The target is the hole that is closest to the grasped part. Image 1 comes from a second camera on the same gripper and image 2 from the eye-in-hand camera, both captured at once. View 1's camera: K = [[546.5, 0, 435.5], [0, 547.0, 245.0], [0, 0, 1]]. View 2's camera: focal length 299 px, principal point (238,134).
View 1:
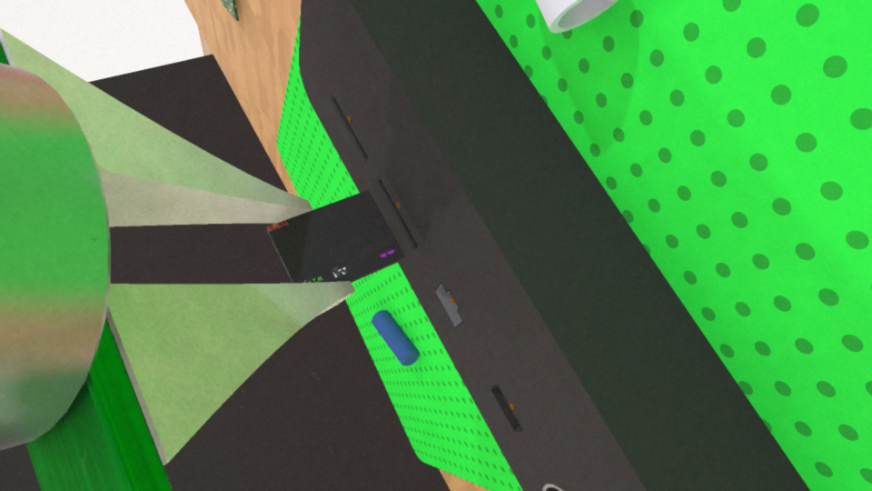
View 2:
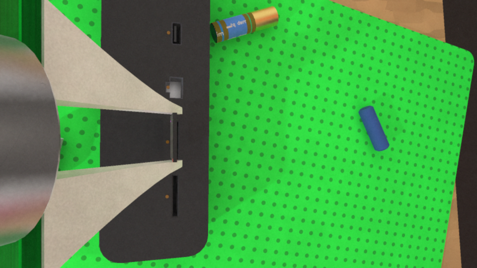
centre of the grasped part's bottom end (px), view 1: (386,224)
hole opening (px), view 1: (396,212)
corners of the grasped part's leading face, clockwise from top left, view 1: (368,189), (405,256), (404,259), (367,193)
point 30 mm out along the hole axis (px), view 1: (304,248)
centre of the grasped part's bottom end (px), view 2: (172,136)
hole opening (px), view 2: (175,141)
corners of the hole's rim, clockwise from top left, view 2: (173,121), (178,121), (178,162), (173,162)
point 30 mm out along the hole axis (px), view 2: (179,143)
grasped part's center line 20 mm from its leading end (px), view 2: (173,137)
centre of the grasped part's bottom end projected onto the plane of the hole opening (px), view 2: (171,136)
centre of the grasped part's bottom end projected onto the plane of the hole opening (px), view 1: (402,217)

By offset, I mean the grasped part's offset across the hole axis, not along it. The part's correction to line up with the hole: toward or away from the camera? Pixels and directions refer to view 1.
Away

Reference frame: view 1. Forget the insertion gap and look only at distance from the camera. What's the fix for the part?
Move it away from the camera.

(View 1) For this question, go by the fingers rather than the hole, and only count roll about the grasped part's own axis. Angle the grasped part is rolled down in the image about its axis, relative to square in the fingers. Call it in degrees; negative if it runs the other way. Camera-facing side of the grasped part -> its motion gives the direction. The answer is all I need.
0

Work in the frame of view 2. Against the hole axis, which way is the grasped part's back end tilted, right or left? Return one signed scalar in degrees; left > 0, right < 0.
0

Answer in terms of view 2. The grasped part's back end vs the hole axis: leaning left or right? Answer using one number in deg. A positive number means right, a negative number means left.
0

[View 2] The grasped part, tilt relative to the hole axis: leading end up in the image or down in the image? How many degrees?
0°
